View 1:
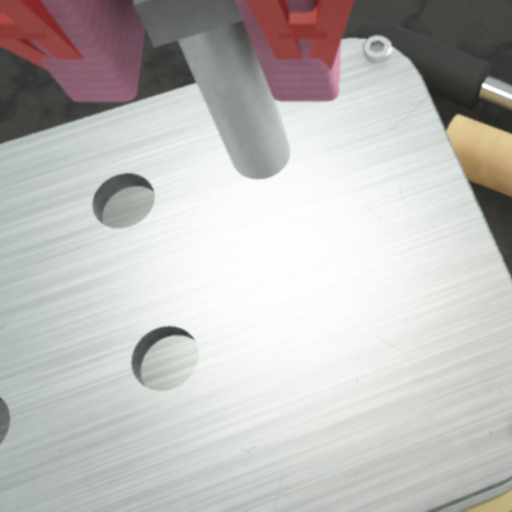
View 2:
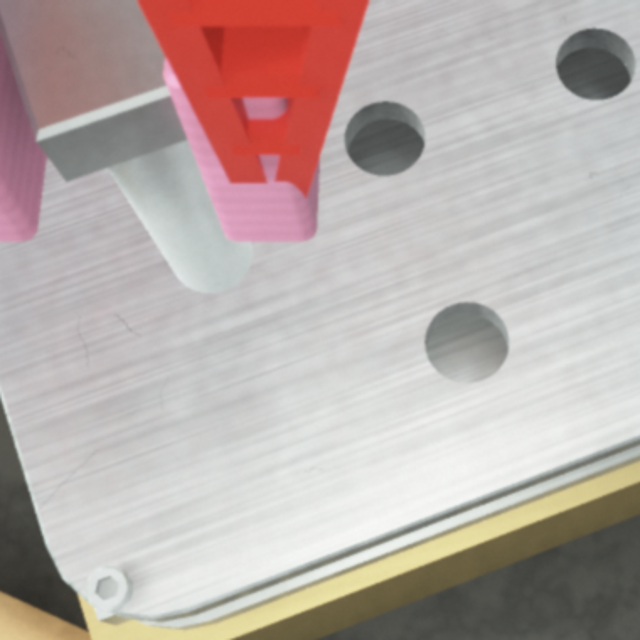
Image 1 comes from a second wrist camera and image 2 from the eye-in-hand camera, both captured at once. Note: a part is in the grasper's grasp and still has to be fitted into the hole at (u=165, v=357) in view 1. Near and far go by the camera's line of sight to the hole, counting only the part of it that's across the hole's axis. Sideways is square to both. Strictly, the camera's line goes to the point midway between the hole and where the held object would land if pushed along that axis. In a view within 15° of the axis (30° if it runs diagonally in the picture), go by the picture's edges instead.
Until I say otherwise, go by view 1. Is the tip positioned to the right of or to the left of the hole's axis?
right
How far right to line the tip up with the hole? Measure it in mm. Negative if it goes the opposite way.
-26.4
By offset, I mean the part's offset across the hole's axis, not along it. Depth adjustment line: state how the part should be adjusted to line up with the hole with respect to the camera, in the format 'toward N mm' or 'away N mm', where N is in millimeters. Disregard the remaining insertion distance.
toward 10.6 mm
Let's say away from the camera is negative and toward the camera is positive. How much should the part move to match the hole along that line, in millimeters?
+10.6 mm
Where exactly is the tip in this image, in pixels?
[260, 153]
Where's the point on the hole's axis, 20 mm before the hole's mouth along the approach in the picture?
[123, 313]
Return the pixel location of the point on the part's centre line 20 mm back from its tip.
[230, 72]
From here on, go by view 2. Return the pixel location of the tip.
[212, 254]
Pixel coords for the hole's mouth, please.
[384, 138]
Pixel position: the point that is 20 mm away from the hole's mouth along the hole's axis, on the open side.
[373, 57]
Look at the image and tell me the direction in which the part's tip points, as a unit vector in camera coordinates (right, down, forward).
[0.00, 0.25, 0.97]
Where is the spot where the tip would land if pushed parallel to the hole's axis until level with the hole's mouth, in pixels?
[246, 317]
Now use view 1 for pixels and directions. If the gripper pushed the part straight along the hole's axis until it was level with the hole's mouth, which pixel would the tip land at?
[284, 217]
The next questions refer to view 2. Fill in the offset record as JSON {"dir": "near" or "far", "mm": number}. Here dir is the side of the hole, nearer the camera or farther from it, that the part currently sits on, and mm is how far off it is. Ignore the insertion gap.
{"dir": "near", "mm": 17.5}
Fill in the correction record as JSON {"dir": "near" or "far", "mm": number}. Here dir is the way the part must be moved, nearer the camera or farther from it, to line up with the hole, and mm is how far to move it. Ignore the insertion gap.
{"dir": "far", "mm": 17.5}
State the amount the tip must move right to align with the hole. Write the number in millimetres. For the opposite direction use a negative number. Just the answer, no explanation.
22.5
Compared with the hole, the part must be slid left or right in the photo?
Right
